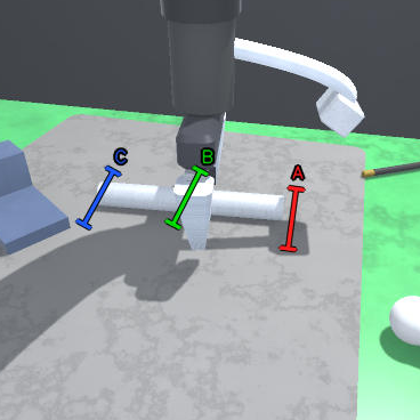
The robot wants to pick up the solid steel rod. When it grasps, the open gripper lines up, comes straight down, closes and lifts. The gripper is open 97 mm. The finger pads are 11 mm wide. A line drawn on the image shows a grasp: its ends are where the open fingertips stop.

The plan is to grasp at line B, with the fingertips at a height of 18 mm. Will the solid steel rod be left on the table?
Yes
